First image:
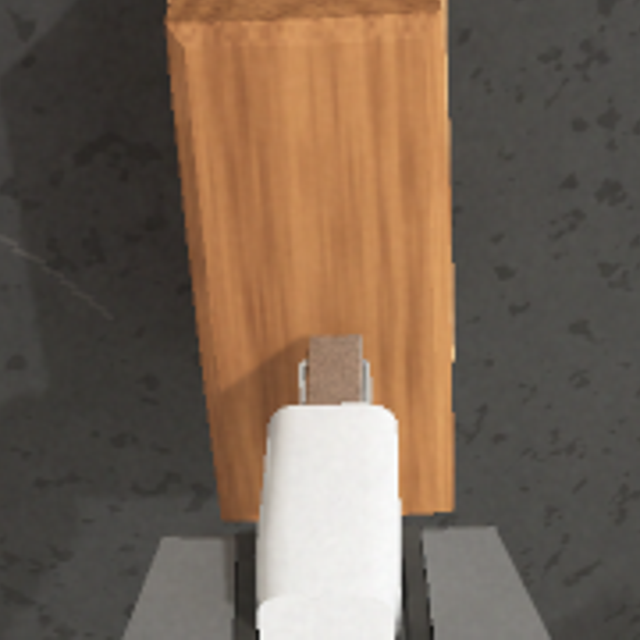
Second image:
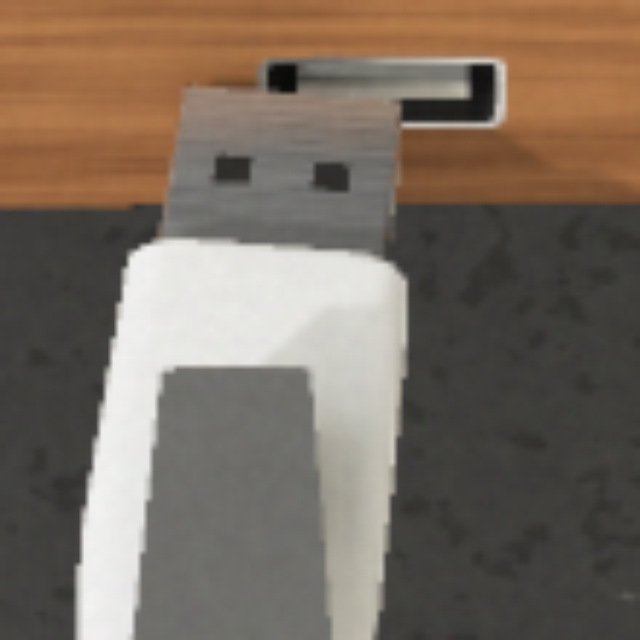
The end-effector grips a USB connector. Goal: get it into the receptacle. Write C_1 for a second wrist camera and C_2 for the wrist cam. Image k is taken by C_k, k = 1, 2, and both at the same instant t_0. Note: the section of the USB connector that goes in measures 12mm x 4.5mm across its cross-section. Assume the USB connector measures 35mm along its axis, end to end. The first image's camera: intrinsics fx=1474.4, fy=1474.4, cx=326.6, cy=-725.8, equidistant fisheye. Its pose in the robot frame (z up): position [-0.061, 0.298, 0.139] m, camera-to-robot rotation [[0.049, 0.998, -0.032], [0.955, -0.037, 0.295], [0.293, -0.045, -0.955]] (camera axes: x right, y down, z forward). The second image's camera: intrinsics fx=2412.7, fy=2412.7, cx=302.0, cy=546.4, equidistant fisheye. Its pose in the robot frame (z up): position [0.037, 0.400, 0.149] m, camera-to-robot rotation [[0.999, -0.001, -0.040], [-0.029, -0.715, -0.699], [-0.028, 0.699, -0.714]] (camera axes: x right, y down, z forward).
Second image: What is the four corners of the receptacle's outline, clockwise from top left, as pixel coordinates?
(266, 63), (497, 62), (495, 122), (270, 123)
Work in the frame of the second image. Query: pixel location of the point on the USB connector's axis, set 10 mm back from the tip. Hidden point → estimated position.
(273, 263)
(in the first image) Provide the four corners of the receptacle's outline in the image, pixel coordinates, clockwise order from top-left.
(303, 363), (363, 360), (369, 457), (311, 459)
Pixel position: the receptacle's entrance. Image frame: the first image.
(337, 411)
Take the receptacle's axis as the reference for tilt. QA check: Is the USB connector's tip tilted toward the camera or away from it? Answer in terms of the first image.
The tip is tilted 5° away from the camera.
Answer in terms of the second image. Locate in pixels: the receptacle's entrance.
(382, 92)
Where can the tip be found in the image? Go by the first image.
(337, 386)
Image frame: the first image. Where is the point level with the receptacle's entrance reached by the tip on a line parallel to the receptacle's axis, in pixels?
(336, 374)
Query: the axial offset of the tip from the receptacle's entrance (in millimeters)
1.7
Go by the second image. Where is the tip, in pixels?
(294, 114)
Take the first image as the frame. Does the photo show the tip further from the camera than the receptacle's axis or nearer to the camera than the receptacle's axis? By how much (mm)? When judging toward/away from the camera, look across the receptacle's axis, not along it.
4.9 mm nearer
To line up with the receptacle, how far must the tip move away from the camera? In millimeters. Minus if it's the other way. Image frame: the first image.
4.9
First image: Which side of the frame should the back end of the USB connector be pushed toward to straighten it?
Right
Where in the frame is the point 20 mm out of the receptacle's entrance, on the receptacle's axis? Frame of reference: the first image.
(342, 564)
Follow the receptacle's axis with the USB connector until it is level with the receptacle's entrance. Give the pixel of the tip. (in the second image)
(294, 90)
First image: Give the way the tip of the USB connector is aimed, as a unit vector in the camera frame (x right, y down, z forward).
[0.02, 0.12, 0.99]
